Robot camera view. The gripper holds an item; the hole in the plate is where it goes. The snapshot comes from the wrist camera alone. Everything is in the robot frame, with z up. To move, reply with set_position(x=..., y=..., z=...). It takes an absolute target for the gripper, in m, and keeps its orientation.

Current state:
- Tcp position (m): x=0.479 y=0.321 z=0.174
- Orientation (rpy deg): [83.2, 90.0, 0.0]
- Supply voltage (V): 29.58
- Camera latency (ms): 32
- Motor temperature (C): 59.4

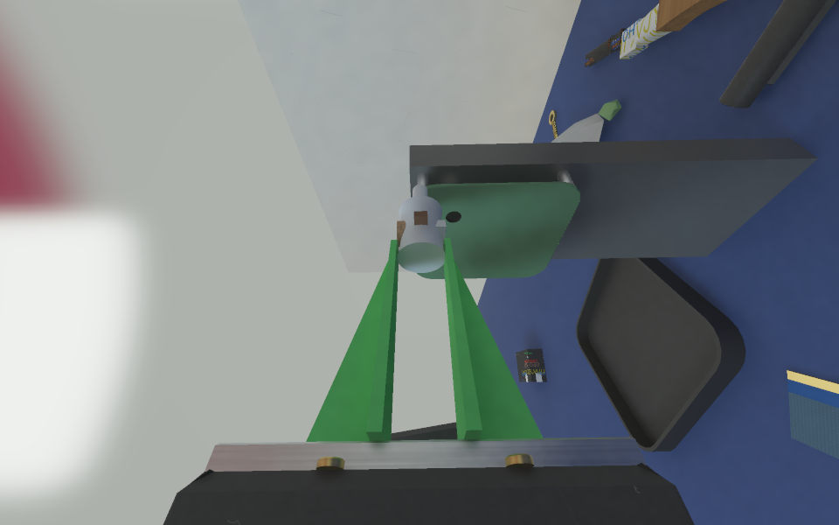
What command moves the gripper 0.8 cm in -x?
set_position(x=0.471, y=0.321, z=0.174)
